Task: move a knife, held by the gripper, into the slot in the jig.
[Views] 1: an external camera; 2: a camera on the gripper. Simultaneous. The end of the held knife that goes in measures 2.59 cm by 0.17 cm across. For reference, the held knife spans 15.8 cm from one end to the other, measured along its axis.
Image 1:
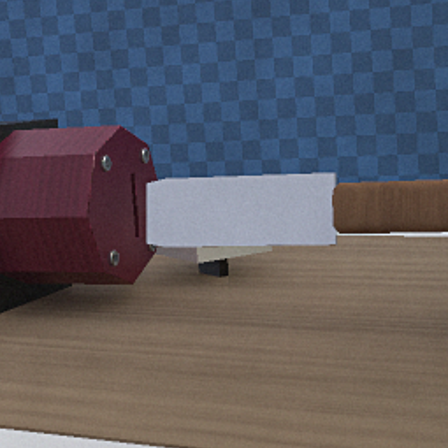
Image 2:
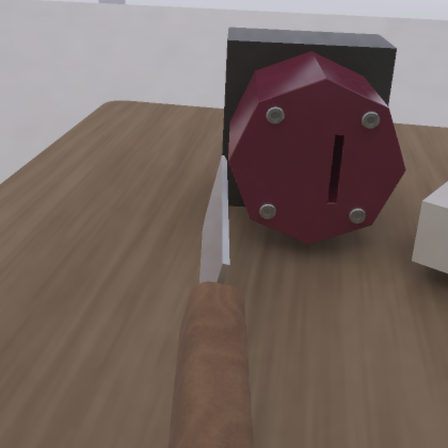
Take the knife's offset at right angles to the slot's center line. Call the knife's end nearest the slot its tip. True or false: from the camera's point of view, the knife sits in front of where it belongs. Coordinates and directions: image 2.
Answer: True
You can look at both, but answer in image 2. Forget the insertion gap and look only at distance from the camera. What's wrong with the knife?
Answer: Too close to the camera.
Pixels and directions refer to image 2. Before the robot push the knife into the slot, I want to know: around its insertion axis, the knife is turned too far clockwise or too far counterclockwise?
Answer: Too far clockwise
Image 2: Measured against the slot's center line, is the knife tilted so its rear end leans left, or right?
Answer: Right
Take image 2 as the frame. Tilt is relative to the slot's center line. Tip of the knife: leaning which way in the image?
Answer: Left
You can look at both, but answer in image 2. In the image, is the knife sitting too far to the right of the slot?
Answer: No
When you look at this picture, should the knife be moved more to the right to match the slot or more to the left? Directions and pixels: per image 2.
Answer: right
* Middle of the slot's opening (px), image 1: (135, 206)
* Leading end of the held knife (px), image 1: (147, 213)
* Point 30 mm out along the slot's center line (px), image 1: (199, 204)
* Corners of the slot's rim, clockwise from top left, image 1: (131, 174), (134, 173), (139, 237), (136, 238)
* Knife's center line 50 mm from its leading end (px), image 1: (271, 210)
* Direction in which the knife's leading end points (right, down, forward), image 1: [-0.94, 0.02, 0.33]
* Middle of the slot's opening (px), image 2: (335, 170)
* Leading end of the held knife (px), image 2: (214, 186)
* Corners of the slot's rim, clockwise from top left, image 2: (335, 135), (344, 135), (336, 203), (327, 202)
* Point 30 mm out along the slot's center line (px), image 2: (348, 202)
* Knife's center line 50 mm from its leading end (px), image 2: (212, 259)
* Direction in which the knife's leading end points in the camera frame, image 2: [-0.01, -0.38, 0.92]
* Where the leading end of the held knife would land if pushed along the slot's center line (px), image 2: (217, 157)
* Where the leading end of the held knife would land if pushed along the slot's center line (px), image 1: (81, 214)
